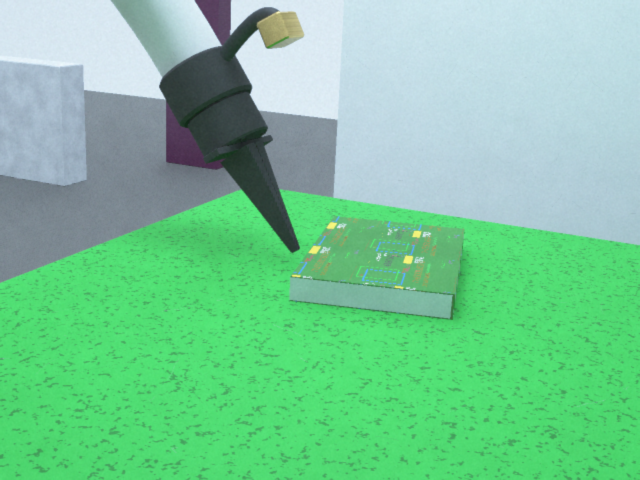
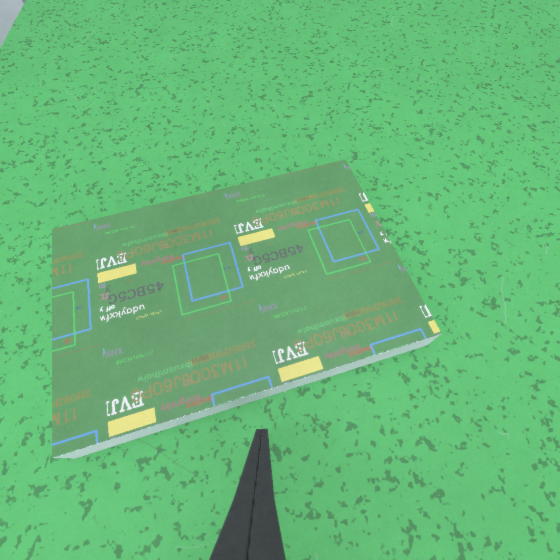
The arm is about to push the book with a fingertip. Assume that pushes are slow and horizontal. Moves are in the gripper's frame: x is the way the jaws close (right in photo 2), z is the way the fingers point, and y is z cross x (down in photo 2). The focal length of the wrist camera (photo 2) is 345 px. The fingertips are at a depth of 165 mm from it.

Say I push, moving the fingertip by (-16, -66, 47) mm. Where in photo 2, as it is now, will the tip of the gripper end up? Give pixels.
(235, 284)

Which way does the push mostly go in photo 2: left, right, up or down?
up

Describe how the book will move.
It slides along with almost no turn.

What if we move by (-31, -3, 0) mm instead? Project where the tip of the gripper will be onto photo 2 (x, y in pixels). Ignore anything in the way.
(195, 431)

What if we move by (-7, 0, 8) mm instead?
(248, 425)

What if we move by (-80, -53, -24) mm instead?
(49, 348)
